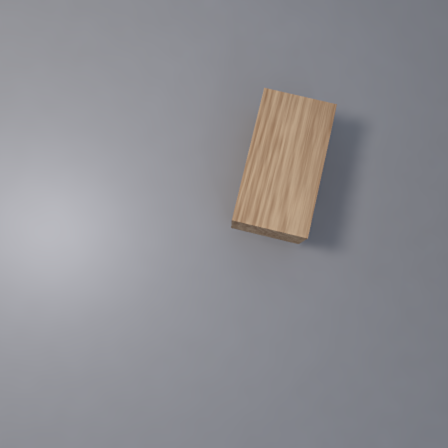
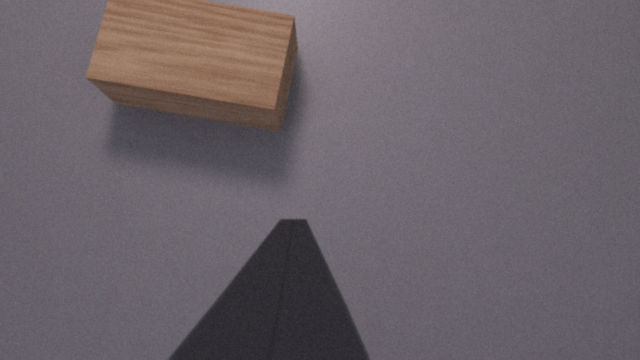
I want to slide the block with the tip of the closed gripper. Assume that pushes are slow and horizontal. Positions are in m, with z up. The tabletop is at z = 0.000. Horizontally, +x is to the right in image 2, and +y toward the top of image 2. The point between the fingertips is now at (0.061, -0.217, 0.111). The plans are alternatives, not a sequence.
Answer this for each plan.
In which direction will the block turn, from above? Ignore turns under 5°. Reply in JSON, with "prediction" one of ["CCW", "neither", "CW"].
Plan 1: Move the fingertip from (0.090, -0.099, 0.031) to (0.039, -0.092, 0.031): {"prediction": "CCW"}
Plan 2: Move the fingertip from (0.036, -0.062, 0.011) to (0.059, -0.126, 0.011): {"prediction": "CW"}
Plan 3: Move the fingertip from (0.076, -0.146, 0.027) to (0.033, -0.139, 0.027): {"prediction": "CW"}
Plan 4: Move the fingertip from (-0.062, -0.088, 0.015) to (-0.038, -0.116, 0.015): {"prediction": "CCW"}
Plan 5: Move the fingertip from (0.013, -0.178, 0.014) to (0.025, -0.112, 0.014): {"prediction": "CCW"}
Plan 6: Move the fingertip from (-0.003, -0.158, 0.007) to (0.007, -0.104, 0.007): {"prediction": "CCW"}
